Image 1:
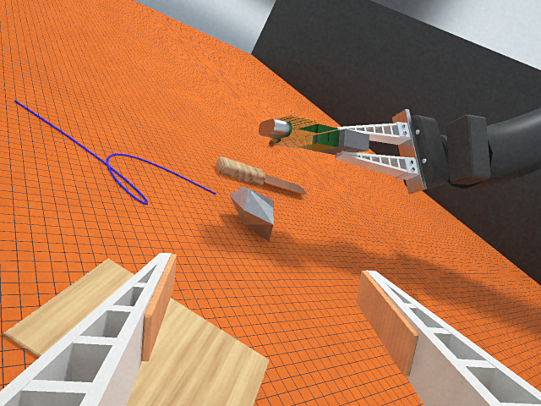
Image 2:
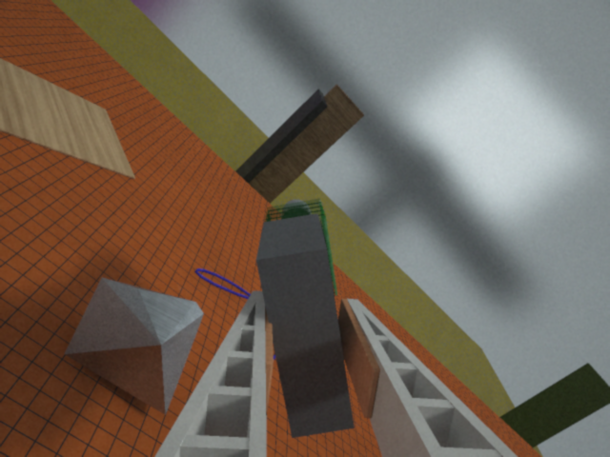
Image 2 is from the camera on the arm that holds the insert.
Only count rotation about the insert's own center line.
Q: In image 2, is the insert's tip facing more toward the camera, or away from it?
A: Away
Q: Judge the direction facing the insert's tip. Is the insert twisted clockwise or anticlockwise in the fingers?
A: Clockwise
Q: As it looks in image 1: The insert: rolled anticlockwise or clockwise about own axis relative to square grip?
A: Clockwise
